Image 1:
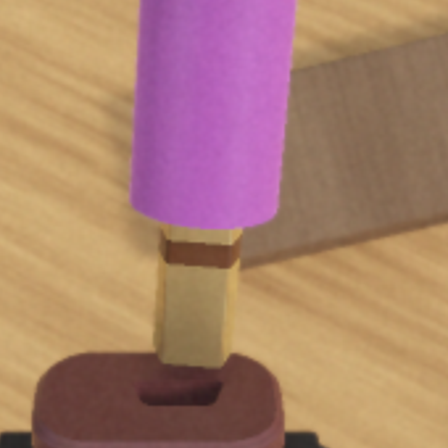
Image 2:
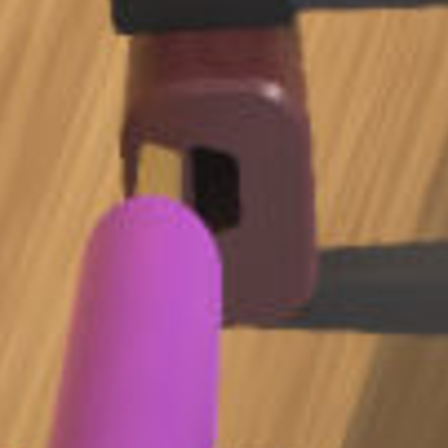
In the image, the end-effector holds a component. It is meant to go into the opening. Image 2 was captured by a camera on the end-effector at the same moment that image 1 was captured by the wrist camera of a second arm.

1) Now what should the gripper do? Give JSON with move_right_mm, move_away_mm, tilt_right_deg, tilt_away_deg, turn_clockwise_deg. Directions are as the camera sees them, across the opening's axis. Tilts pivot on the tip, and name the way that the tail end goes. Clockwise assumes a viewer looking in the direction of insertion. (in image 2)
{"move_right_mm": 5.1, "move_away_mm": 1.2, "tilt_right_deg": 2, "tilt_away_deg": 3, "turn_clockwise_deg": -4}
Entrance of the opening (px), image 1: [178, 392]
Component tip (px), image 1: [191, 357]
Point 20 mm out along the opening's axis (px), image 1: [179, 225]
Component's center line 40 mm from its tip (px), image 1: [217, 10]
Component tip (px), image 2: [161, 184]
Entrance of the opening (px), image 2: [215, 191]
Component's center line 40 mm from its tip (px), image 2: [136, 412]
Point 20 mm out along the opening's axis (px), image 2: [217, 304]
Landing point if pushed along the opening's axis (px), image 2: [161, 179]
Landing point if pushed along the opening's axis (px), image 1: [191, 365]

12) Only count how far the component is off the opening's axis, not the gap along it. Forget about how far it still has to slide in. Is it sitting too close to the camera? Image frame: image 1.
No

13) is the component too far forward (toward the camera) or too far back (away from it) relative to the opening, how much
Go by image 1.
too far back, 5.1 mm
